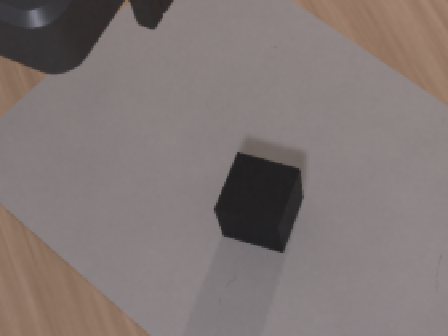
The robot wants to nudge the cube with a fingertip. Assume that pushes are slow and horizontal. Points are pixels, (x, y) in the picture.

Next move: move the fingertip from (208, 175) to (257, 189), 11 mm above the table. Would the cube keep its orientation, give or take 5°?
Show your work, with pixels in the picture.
In the picture, it goes mostly right.
The center of mass is at (260, 203). Projected to the push's height, it's at (261, 208).
The push's line passes above the center of mass.
Pushing right, above the center of mass, turns it clockwise.
Answer: No.
